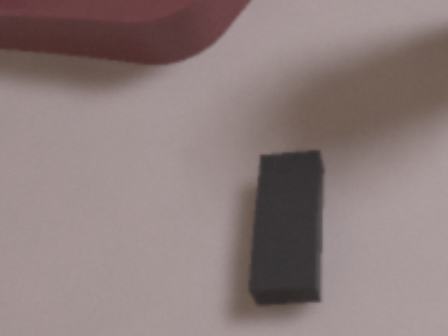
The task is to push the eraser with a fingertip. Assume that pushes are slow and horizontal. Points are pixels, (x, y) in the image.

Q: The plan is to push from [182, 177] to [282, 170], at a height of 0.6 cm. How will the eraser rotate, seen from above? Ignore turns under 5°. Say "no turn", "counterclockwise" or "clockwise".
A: clockwise
